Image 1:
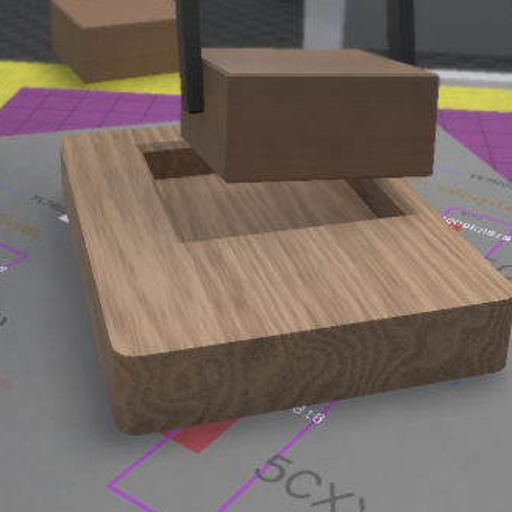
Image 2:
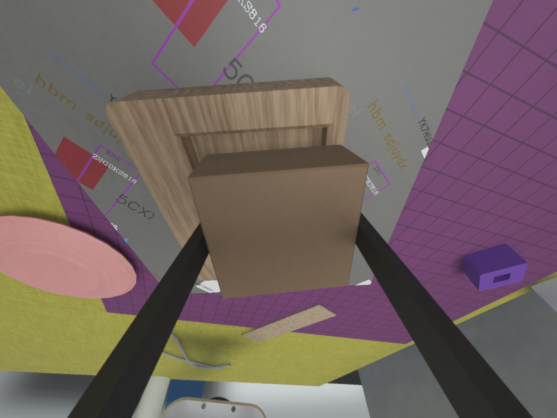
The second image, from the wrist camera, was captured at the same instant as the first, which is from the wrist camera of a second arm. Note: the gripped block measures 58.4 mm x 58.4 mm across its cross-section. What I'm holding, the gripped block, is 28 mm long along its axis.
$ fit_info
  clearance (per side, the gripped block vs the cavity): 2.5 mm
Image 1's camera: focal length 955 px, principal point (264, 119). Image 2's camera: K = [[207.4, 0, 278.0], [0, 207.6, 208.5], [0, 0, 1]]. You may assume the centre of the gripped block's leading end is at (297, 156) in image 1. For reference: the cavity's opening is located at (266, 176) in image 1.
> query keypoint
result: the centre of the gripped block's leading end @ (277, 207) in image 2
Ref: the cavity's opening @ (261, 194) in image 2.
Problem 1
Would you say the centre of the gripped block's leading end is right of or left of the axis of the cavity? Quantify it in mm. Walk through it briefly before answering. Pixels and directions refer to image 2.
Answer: Leading end at (277, 207), cavity at (261, 194)
Gap along the axis ≈ 7.1 mm
Pushed straight in, it lands at (277, 198)
Its miss has a component of 16.3 px right
Scale that way ≈ 1.9 px/mm
Offset = 16.3 / 1.9 = 8.6 mm
So: right, 8.6 mm

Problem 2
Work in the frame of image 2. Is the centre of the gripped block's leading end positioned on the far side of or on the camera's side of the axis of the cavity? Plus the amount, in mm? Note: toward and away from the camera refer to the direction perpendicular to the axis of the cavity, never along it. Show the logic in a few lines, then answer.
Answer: Image 2: leading end at (277, 207), cavity at (261, 194)
Image 1: leading end at (297, 156), cavity at (266, 176)
Let g be the gap along the axis, d the offset away from image 2's camera, and s the offset to the right in image 2
s ≈ 8.6 mm
In image 2 it looks 5.9 mm out along the axis: 0.59 g + 0.8 d - 0.05 s = 5.9
In image 1 it looks 6.1 mm out along the axis: 0.91 g - 0.41 d + 0.08 s = 6.1
Solving: g = 7.1 mm, d = 2.6 mm
So: far side, 2.6 mm

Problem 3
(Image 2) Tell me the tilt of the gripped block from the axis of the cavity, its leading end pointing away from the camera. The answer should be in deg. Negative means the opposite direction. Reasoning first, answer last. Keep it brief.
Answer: If it were straight, the gripped block would be seen about 40° from end-on
It's seen about 30° from end-on
Its rear end leans 40 - 30 = 10° towards the camera, so its leading end points away from the camera
So: 10
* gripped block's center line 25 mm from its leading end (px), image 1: (301, 71)
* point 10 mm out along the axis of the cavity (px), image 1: (267, 145)
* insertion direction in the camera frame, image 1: [-0.02, 0.93, 0.36]
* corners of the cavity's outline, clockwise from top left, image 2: (178, 138), (328, 128), (318, 232), (216, 238)
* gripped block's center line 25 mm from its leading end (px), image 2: (283, 237)
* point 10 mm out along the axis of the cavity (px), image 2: (260, 206)
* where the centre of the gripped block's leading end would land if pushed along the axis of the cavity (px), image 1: (296, 178)

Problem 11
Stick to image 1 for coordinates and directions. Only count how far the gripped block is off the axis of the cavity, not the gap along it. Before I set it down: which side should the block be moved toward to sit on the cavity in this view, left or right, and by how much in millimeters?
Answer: Left, 9.0 millimeters

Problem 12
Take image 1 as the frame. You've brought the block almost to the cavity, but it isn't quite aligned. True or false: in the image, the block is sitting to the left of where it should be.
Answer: False

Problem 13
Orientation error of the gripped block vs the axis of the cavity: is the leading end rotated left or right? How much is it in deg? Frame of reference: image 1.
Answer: left, 1°
